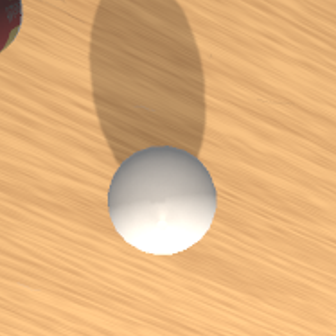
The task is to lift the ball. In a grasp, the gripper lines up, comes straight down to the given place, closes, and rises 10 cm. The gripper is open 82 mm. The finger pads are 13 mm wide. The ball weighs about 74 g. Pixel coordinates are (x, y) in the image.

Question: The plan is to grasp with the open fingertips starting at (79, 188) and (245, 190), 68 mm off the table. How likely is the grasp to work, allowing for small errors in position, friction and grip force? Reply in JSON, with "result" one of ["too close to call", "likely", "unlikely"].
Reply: {"result": "unlikely"}
